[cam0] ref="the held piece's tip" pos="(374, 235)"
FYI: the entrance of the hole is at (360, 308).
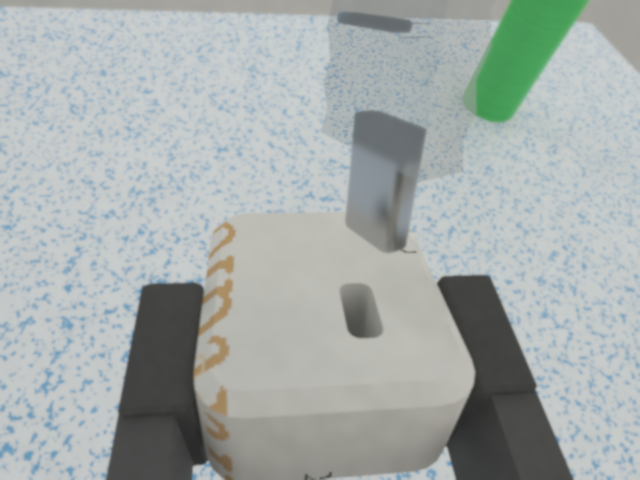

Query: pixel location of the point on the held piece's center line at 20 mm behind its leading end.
(399, 43)
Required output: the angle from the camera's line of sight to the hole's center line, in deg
45°
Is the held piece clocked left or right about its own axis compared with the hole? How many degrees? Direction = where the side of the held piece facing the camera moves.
Right, 26°
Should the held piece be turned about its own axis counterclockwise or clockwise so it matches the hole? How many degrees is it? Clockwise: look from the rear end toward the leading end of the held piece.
Clockwise, 26°
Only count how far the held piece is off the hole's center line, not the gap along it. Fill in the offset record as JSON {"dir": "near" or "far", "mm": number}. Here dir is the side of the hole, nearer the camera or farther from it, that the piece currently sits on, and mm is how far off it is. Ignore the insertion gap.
{"dir": "far", "mm": 2.3}
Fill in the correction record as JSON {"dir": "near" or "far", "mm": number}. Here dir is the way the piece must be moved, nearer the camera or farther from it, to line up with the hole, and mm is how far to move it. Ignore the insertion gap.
{"dir": "near", "mm": 2.3}
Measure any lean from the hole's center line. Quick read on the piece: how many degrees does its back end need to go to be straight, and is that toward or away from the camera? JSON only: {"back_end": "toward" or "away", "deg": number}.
{"back_end": "toward", "deg": 7}
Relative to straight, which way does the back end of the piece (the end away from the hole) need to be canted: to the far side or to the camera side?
Camera side
